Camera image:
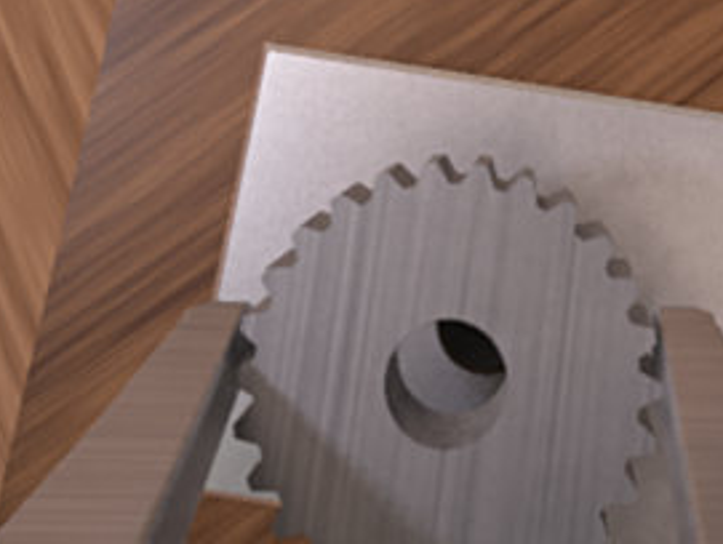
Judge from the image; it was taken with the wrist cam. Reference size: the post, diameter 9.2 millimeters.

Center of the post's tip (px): (485, 323)
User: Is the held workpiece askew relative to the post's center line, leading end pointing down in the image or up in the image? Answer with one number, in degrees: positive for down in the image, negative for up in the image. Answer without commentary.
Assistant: -2
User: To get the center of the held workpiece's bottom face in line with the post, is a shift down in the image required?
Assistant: No
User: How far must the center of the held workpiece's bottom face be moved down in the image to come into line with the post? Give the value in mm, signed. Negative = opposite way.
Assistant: -1.5
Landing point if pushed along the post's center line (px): (458, 341)
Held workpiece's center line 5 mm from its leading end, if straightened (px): (449, 369)
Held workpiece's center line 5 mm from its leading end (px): (449, 372)
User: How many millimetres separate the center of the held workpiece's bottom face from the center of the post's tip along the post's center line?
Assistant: Hard to tell when looking along the axis: probably 0 to 8 mm. A look from the side would settle it.
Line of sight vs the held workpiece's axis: 16°
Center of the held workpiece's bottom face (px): (454, 353)
